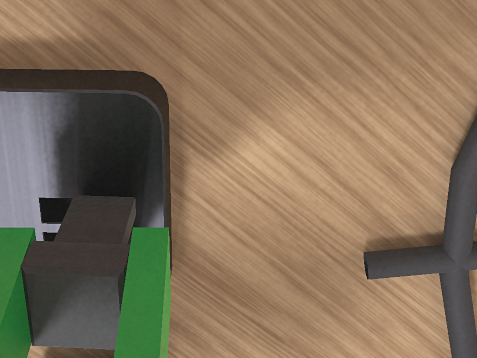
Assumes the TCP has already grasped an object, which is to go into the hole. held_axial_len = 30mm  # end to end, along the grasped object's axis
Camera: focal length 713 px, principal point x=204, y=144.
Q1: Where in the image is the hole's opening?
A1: x=76, y=228
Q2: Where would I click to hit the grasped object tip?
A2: x=106, y=222
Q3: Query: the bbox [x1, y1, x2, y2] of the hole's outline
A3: [40, 198, 111, 257]
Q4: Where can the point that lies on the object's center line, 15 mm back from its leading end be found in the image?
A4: x=92, y=263
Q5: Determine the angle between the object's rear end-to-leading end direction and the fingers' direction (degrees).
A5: 5
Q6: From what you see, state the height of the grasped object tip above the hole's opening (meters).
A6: 0.002
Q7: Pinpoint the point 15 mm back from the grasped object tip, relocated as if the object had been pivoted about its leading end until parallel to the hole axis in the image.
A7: x=94, y=262
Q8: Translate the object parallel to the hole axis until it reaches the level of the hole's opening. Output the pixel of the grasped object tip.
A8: x=107, y=217
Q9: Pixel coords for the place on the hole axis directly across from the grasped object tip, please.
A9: x=74, y=233
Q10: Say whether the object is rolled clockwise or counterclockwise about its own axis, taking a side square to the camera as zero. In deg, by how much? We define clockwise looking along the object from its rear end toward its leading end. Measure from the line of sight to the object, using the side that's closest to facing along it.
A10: 20 degrees counterclockwise
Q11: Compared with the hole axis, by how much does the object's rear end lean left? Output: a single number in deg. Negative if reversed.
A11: 1
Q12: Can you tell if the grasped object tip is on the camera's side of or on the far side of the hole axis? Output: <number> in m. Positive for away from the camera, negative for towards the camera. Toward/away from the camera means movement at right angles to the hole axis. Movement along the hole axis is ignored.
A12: -0.005
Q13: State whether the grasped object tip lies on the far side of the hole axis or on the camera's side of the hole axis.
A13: Camera's side
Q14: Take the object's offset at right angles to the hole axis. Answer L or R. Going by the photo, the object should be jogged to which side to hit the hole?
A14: L
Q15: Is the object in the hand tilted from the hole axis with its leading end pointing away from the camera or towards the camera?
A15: Towards
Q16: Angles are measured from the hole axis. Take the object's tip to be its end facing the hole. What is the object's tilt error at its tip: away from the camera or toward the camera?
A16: The tip is off by 2° toward the camera.
